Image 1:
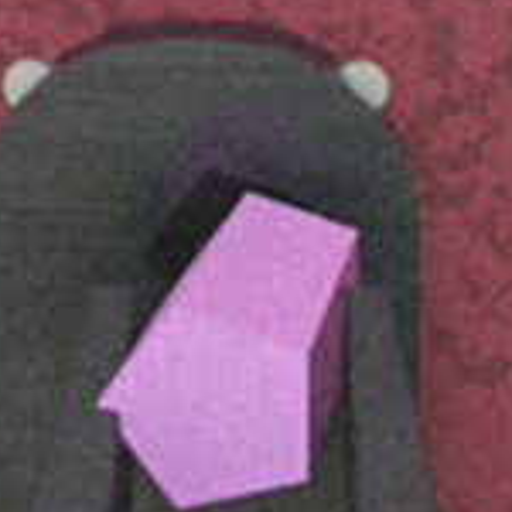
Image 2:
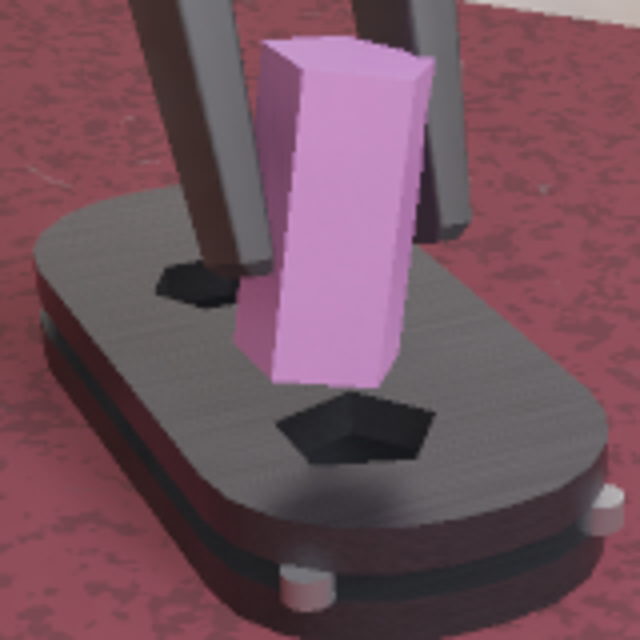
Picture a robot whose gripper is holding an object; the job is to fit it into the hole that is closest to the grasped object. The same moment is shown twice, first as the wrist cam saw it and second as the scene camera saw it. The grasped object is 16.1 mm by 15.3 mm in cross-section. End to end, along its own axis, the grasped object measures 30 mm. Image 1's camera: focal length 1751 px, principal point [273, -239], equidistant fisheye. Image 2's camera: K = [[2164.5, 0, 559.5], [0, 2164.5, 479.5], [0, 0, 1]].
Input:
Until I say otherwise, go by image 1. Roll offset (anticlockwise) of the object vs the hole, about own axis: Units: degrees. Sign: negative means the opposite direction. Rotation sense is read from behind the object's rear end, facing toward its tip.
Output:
0
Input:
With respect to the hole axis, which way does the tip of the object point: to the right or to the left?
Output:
right
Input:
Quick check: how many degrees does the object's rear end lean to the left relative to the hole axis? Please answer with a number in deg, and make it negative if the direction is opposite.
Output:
9
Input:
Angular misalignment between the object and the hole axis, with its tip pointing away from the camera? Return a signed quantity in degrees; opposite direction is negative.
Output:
-2
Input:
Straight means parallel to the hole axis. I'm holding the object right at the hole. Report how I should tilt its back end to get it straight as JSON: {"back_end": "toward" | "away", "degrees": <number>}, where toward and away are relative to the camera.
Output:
{"back_end": "toward", "degrees": 2}
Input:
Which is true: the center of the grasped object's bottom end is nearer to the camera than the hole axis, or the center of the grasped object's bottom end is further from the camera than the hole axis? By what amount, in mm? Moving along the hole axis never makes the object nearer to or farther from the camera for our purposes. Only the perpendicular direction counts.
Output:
0 mm
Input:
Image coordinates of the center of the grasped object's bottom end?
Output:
[278, 281]
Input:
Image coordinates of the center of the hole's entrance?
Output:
[235, 255]
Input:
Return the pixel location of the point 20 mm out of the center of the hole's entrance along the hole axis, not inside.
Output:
[230, 323]
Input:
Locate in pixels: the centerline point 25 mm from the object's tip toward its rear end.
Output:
[224, 387]
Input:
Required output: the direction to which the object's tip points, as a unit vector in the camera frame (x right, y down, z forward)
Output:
[0.16, -0.03, 0.99]
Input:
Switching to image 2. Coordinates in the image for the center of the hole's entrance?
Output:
[357, 429]
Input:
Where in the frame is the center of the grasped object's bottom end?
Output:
[318, 358]
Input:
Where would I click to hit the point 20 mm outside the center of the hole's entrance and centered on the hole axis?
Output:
[351, 244]
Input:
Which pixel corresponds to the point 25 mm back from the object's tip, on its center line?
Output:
[346, 106]
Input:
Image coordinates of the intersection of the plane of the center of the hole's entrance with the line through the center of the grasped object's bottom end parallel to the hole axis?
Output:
[322, 438]
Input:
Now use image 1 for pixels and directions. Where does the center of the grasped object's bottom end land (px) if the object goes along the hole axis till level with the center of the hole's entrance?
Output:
[278, 253]
